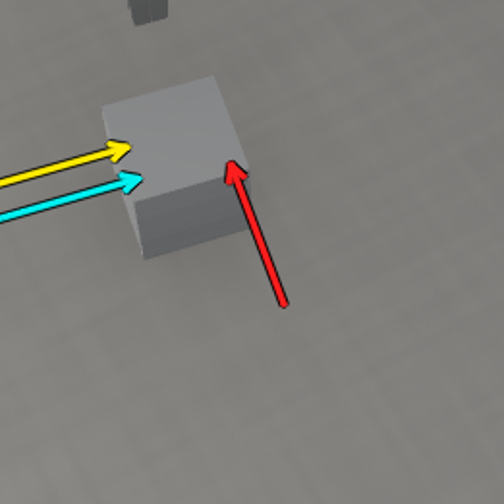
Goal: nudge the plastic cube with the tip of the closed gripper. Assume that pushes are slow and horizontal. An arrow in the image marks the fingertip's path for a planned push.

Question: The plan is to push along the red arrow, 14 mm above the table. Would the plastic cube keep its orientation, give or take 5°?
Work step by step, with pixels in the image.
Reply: The push goes from (283, 304) to (231, 164).
In the image, it goes mostly up.
The center of mass is at (178, 168). Projected to the push's height, it's at (177, 160).
The push's line passes right of the center of mass.
Pushing up, right of the center of mass, turns it counterclockwise.
Answer: No
